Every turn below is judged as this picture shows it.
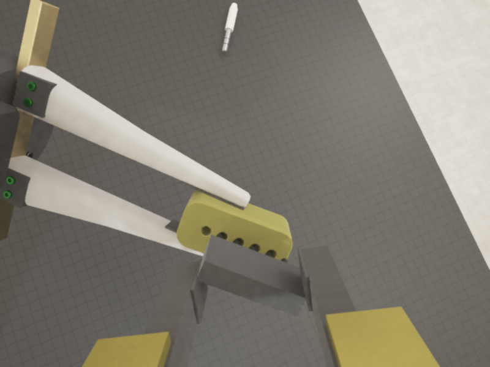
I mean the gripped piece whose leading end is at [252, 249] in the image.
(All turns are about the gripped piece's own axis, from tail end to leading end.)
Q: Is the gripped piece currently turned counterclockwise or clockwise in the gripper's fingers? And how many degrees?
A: clockwise, 30°
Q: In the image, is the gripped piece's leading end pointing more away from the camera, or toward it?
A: away
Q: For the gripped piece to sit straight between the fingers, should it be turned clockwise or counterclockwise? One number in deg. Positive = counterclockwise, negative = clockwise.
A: +30
